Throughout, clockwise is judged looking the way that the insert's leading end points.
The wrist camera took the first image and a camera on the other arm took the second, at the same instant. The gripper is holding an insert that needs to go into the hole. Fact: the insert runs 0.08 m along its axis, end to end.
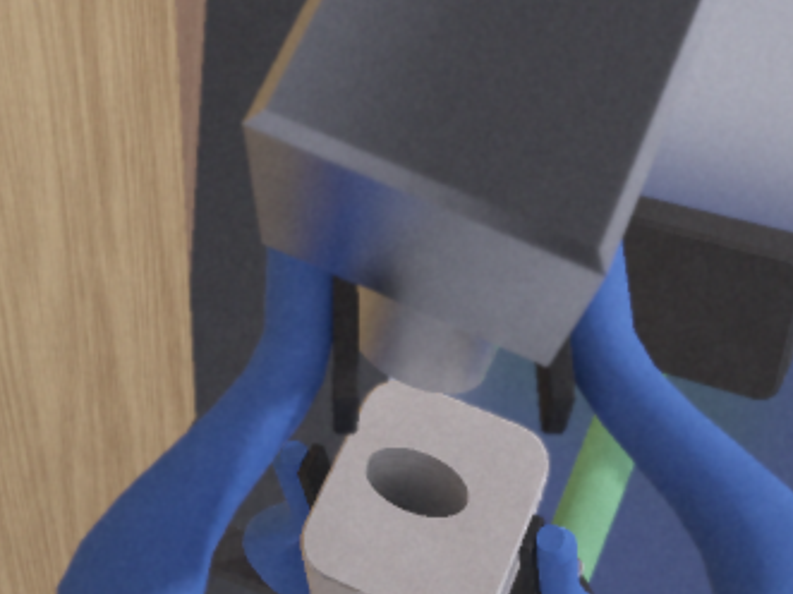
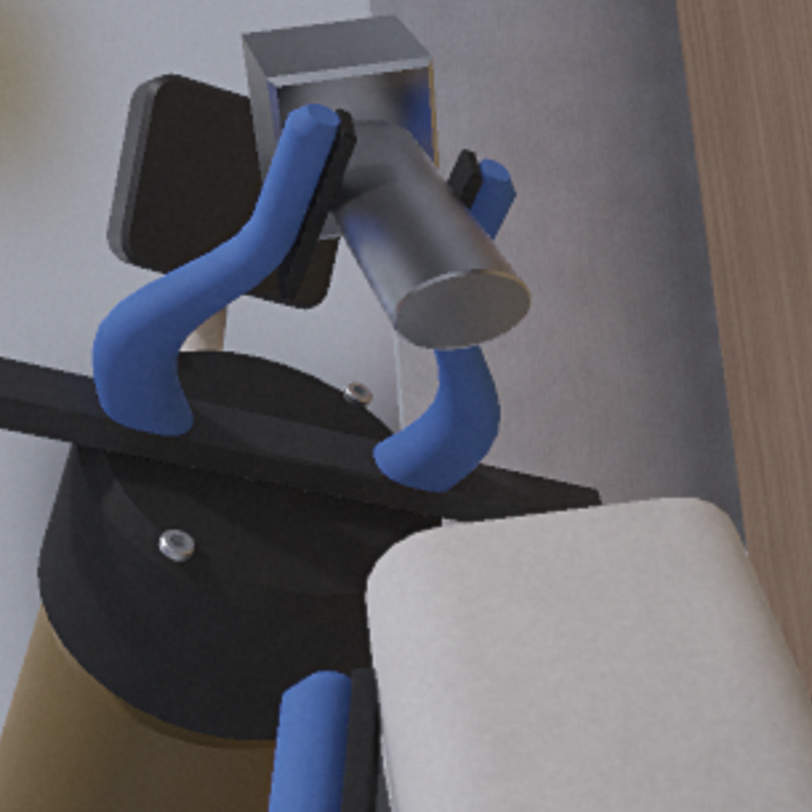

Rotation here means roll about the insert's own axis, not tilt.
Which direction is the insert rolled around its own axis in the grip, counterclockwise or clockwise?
clockwise

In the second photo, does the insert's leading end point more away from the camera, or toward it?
toward
